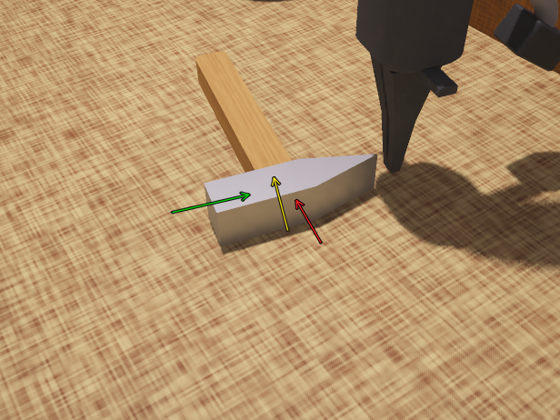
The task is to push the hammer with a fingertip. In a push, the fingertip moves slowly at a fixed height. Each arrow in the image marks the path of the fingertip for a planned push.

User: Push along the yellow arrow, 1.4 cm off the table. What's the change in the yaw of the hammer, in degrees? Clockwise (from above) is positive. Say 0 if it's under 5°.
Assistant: 0

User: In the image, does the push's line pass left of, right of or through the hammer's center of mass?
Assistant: Through it

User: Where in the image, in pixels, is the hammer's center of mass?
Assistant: [276, 188]

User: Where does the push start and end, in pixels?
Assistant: From [287, 230] to [274, 177]
